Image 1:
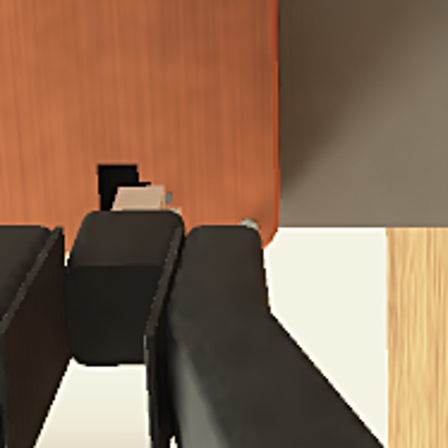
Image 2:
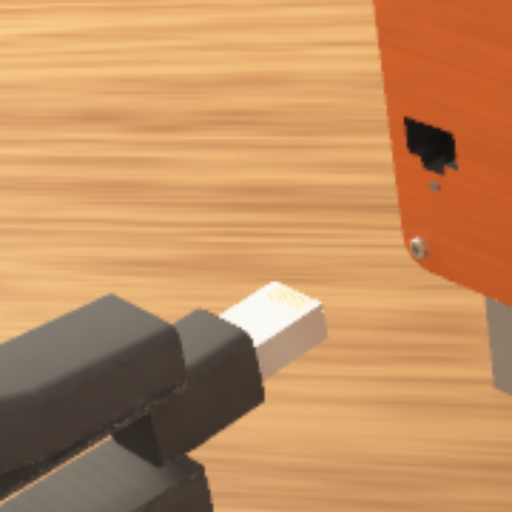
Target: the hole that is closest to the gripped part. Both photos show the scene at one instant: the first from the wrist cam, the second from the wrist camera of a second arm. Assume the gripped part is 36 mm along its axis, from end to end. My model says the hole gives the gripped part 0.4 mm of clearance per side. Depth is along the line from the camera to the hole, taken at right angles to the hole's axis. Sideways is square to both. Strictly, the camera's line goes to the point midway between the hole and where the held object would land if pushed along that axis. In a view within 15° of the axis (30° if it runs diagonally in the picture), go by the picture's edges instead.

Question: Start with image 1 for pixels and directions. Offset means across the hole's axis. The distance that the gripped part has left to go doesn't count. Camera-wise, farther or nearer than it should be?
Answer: Nearer
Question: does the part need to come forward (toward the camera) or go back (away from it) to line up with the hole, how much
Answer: back, 12.2 mm
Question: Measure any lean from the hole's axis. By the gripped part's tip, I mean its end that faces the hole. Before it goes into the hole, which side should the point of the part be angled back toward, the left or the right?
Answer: It should be angled back toward the right.
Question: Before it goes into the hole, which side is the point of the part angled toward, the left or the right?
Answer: It's angled toward the left.
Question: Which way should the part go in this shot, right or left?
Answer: It should go left.
